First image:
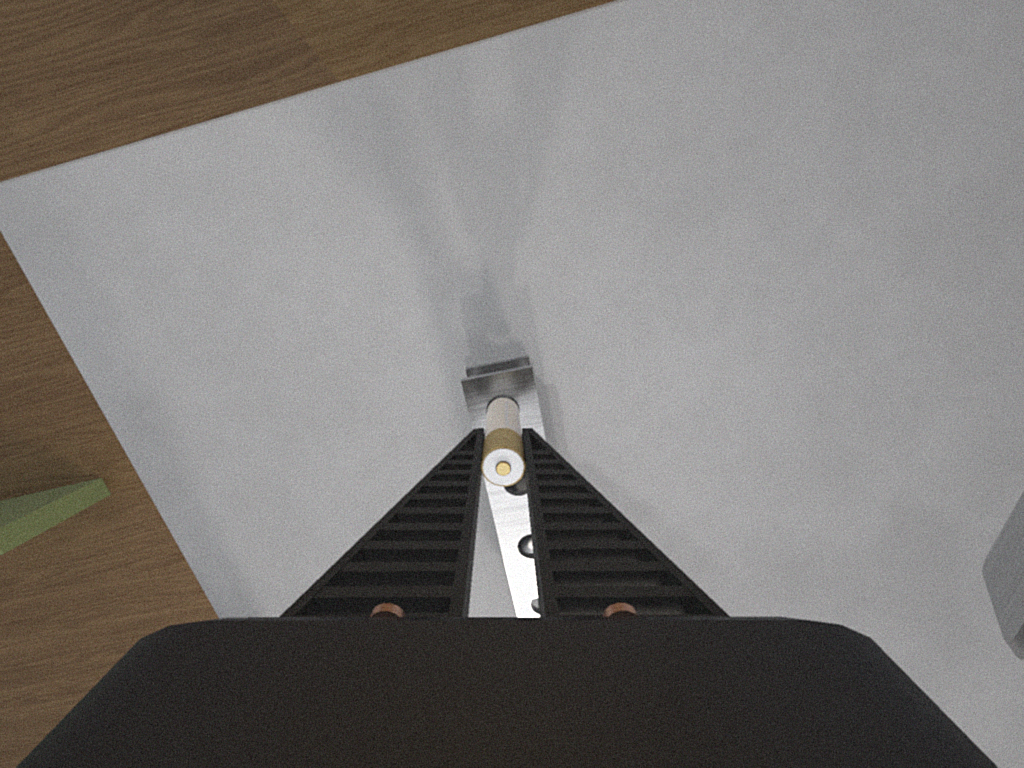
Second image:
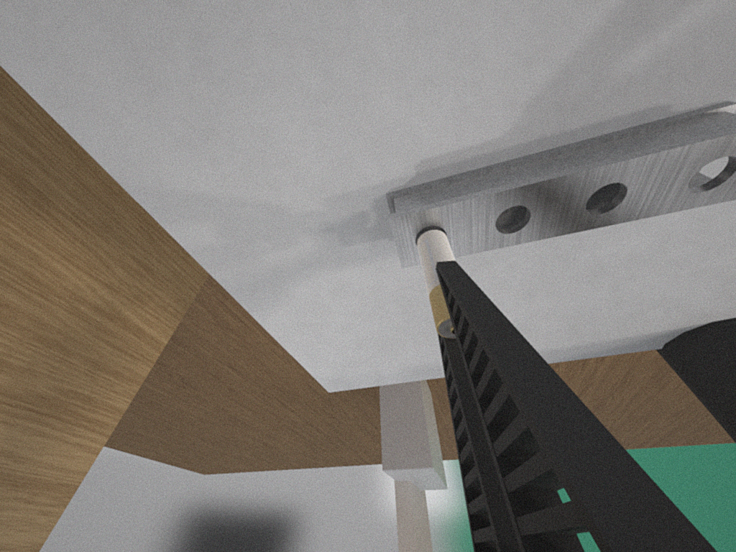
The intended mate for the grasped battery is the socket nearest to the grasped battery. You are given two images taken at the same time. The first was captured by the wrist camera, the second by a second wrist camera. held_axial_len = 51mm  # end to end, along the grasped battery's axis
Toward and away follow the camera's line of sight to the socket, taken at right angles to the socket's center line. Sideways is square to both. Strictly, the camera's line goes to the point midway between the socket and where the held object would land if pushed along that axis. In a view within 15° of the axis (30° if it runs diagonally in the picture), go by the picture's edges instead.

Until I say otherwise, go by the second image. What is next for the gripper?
It's lined up and straight, so slide it straight in.
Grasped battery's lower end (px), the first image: (503, 412)
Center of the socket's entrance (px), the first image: (502, 410)
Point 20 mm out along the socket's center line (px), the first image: (502, 427)
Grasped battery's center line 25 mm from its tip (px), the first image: (503, 435)
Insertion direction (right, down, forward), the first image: [0.00, -0.27, 0.96]
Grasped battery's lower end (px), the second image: (431, 241)
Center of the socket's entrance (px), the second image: (430, 238)
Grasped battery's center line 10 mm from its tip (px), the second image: (435, 254)
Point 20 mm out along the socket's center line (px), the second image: (438, 266)
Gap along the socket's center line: 2.5 mm
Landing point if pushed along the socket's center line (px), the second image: (431, 238)
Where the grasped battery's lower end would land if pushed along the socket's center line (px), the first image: (503, 410)
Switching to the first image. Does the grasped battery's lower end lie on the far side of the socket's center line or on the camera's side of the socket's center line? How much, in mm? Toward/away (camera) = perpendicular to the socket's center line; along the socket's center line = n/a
0.0 mm
